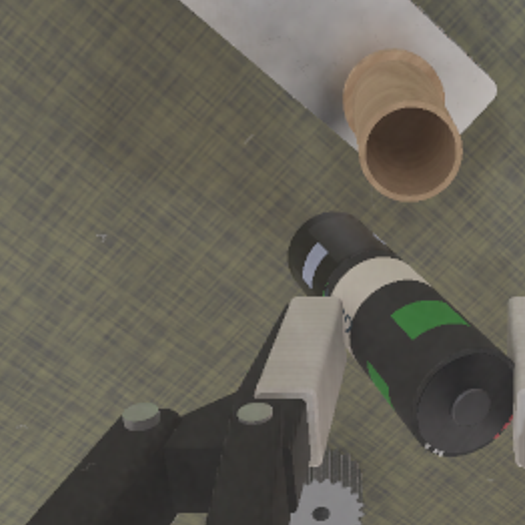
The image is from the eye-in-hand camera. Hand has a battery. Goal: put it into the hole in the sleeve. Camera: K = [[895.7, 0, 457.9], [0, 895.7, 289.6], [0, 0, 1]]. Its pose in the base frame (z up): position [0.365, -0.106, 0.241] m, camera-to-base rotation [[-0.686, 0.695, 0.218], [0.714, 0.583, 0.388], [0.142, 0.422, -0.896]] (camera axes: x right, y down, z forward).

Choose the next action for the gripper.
Tilt the battery's tail end 17 degrees left, pivoting on its tip. Move the battery 0.0197 m right and 0.0173 m closer to the camera. Then slide it straight in.
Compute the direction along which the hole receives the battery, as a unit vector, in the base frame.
[0.00, 0.00, -1.00]
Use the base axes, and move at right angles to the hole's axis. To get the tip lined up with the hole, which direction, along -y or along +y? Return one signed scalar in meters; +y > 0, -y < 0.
-0.0007
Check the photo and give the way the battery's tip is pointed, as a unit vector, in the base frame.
[0.21, -0.21, -0.95]
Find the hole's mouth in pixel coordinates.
x=411, y=152
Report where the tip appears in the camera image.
x=330, y=252
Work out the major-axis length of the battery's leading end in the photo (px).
88
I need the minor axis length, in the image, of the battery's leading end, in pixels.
78
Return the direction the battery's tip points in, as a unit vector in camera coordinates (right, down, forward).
[-0.43, -0.38, 0.82]
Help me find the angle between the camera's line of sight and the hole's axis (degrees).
17
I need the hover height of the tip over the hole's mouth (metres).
0.0046
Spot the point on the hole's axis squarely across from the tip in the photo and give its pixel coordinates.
x=413, y=159
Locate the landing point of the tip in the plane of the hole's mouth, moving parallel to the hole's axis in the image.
x=329, y=244
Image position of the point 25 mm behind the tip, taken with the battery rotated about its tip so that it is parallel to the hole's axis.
x=332, y=305
